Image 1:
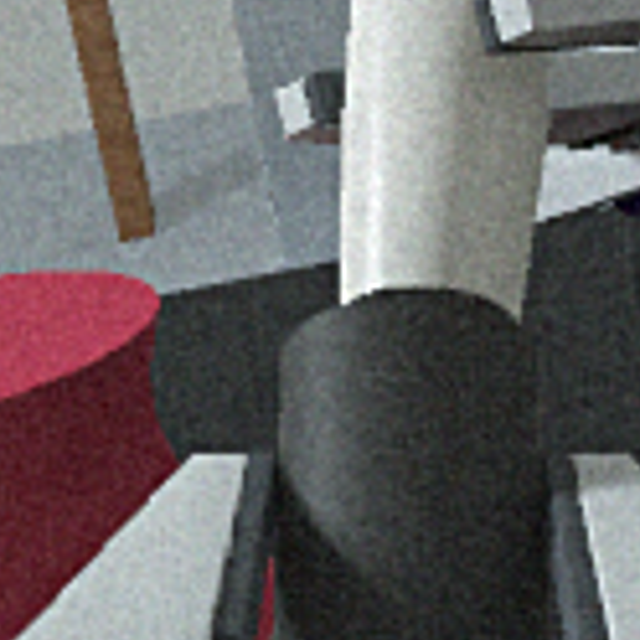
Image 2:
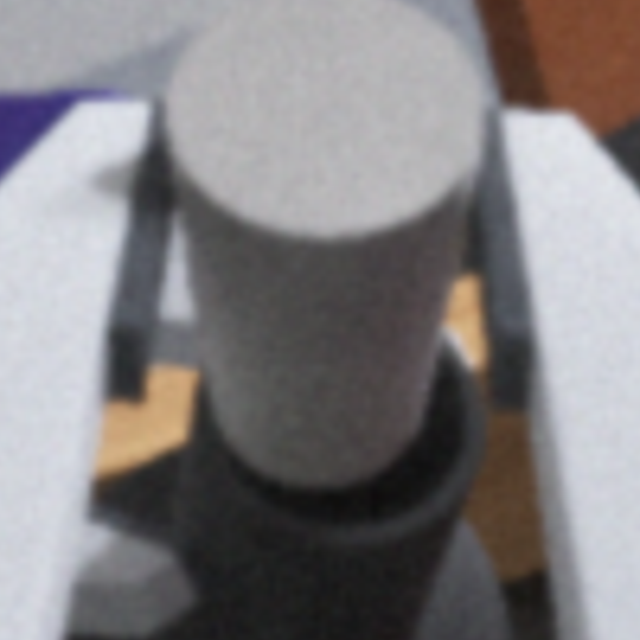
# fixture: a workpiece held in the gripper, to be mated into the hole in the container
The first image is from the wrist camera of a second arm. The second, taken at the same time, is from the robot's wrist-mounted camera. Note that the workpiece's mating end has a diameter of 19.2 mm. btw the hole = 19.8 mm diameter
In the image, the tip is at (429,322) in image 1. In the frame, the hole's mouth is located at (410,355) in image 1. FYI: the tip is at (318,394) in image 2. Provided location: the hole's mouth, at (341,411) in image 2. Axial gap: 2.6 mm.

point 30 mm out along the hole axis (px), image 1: (410,82)
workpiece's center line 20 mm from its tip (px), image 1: (445,128)
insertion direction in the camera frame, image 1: [0.00, 0.90, -0.44]
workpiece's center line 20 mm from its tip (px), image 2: (322,247)
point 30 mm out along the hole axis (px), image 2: (401,190)
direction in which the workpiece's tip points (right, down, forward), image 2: [-0.04, 0.61, 0.80]
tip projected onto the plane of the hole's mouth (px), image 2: (314,411)
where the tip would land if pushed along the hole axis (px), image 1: (429,348)
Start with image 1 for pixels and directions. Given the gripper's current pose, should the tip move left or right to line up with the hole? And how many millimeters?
1.7 mm left
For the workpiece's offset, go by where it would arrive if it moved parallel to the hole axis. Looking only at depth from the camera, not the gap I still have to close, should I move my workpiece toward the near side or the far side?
Toward the far side.
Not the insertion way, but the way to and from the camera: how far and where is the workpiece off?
1.3 mm too close to the camera
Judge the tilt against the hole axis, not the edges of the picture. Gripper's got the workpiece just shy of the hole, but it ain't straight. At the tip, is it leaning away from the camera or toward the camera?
Away
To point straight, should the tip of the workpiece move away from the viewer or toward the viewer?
toward
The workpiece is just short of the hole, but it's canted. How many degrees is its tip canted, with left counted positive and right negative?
+5°
